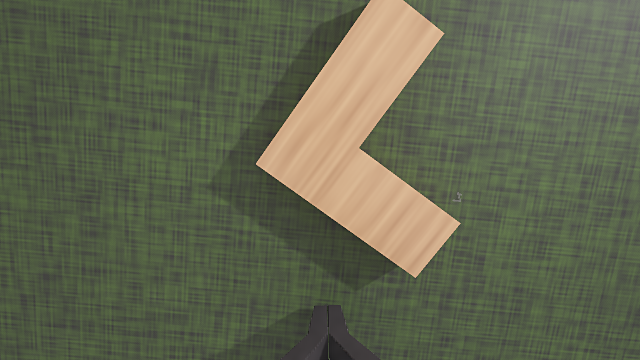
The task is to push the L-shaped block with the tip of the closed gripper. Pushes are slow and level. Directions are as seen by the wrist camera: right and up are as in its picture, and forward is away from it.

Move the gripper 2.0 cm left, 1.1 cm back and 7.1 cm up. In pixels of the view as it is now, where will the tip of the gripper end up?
[275, 146]

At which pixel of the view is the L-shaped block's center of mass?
[361, 145]

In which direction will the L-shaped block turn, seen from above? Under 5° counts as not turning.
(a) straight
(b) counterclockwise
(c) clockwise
c
